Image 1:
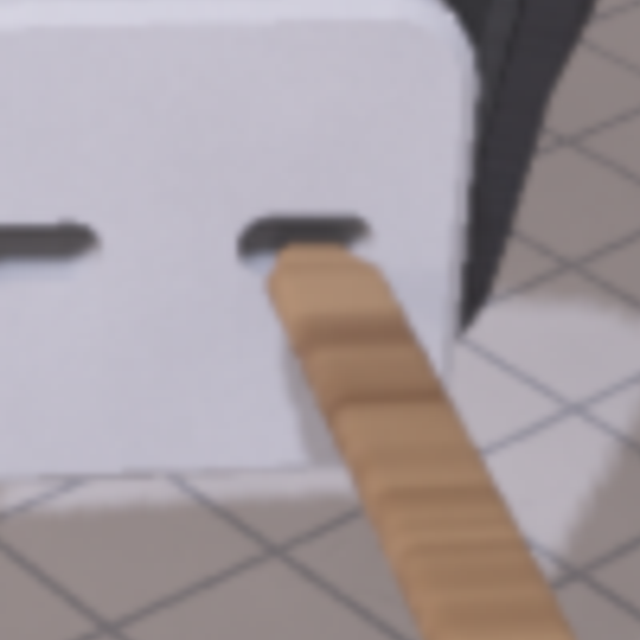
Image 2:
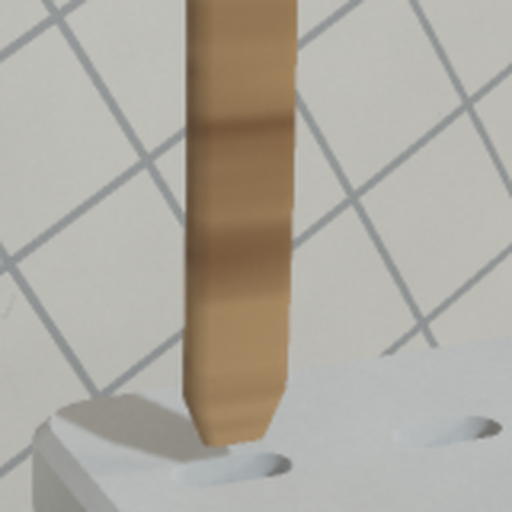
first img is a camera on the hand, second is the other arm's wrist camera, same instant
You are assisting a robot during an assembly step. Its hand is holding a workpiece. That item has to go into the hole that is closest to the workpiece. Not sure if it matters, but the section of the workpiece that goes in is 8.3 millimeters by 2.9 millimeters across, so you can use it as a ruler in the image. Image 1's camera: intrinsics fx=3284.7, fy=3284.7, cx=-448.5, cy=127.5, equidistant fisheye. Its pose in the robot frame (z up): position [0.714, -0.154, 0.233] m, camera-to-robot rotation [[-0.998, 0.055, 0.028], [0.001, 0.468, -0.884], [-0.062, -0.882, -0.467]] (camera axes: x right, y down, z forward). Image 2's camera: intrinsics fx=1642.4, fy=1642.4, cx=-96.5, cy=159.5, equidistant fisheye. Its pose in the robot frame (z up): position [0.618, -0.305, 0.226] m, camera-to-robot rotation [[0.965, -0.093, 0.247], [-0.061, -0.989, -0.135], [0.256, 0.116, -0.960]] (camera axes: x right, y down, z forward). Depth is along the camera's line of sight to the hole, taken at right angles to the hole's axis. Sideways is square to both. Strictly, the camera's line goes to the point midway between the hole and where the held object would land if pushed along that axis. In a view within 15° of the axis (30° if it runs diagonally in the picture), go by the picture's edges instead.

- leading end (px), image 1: (312, 258)
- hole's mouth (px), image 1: (305, 243)
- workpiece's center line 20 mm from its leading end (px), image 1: (377, 388)
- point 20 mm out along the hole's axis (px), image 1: (369, 371)
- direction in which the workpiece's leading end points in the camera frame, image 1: [0.01, -0.37, 0.93]
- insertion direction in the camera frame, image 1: [0.01, -0.37, 0.93]
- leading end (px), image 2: (233, 439)
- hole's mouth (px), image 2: (231, 469)
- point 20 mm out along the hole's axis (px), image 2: (239, 213)
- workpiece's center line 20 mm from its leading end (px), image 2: (240, 180)
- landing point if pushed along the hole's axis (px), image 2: (231, 469)
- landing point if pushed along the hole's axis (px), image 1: (305, 243)
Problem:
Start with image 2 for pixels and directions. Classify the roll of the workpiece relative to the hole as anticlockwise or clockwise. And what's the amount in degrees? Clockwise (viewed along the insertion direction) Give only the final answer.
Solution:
0.0°
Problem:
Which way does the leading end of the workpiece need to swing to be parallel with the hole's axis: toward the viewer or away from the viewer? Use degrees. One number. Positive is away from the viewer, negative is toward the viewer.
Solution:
0.0
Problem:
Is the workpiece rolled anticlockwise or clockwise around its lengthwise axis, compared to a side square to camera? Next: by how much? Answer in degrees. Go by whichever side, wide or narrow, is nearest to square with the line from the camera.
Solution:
25.2° anticlockwise
